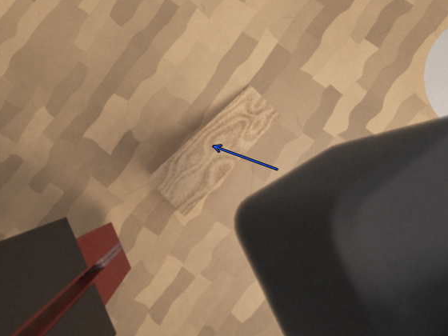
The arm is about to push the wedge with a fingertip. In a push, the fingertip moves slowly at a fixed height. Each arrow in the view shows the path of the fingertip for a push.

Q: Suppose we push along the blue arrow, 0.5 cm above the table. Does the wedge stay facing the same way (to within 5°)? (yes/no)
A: no
